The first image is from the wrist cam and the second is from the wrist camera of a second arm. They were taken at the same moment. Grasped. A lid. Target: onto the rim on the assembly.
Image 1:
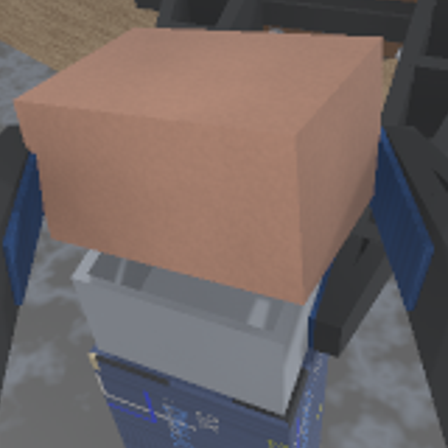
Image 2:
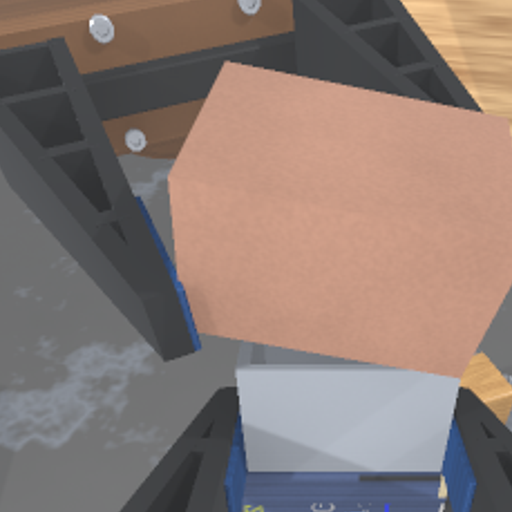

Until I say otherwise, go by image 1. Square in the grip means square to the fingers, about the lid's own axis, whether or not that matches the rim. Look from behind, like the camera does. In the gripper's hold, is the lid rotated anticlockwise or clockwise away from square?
It's rotated clockwise by 31 degrees.
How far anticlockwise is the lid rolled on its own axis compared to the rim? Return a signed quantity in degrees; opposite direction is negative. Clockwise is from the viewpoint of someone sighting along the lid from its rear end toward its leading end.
-5
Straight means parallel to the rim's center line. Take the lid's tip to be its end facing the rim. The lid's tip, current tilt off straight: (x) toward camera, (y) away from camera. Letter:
x
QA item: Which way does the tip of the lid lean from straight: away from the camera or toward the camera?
The tip leans 16° toward the camera.
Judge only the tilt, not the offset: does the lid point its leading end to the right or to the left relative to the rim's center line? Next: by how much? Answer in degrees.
1 degree right
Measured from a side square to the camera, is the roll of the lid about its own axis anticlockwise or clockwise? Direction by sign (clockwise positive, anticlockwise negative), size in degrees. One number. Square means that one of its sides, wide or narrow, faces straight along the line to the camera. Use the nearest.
+32
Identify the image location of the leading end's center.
(214, 213)
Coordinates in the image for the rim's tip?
(201, 248)
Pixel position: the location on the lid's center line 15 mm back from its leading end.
(203, 124)
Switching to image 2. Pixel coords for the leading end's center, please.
(332, 287)
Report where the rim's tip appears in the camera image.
(346, 328)
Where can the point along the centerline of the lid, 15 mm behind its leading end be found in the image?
(349, 202)
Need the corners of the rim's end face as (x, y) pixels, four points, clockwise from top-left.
(250, 295), (436, 295), (462, 369), (235, 369)
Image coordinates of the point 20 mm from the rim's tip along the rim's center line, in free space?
(350, 209)
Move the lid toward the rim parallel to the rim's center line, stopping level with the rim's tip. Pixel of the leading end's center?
(331, 332)
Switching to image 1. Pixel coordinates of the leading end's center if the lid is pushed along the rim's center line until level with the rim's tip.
(218, 247)
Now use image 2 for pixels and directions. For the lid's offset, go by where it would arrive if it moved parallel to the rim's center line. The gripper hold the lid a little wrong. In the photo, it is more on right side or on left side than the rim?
Left side
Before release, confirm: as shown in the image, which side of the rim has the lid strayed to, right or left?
Left
